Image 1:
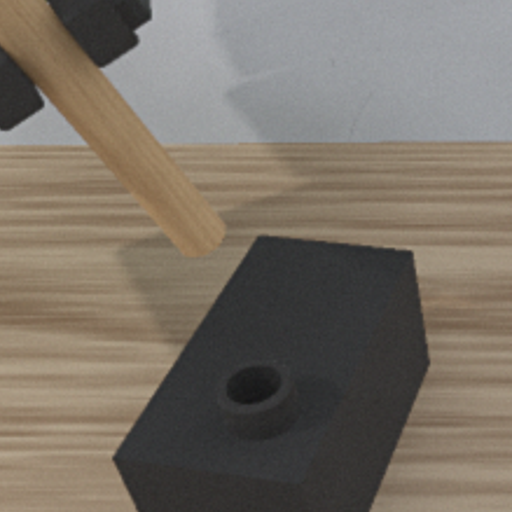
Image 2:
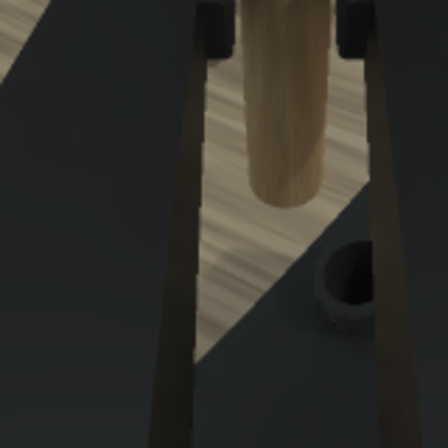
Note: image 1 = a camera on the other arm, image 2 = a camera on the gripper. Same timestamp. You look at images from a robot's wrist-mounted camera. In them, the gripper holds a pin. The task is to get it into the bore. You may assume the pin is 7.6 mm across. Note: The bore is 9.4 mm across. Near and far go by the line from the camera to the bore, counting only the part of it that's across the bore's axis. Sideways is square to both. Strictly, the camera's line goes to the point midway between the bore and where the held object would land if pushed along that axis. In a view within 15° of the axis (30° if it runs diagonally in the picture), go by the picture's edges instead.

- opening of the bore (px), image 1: (253, 384)
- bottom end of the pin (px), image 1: (205, 240)
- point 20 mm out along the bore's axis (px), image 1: (224, 293)
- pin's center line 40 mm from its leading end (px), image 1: (23, 24)
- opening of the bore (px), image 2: (359, 272)
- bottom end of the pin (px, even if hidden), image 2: (285, 180)
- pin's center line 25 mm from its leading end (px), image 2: (285, 35)
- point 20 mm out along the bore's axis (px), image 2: (311, 200)
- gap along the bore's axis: 28.7 mm
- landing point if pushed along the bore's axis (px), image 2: (359, 287)
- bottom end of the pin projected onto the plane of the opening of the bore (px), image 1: (249, 376)
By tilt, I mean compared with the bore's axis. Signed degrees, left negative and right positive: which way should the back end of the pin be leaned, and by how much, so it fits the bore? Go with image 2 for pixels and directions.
-16°
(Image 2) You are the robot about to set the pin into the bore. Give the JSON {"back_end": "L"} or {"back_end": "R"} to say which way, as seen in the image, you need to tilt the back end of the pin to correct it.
{"back_end": "L"}
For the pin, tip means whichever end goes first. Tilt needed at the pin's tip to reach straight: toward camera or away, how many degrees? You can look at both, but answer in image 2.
Toward, 10°
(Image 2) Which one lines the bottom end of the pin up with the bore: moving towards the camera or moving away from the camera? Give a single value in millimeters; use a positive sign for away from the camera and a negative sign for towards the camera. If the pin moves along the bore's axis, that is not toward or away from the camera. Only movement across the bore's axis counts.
2.0
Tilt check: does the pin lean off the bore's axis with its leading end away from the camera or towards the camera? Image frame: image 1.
away
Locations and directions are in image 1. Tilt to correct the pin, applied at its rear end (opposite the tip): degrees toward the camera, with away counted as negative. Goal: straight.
-2°
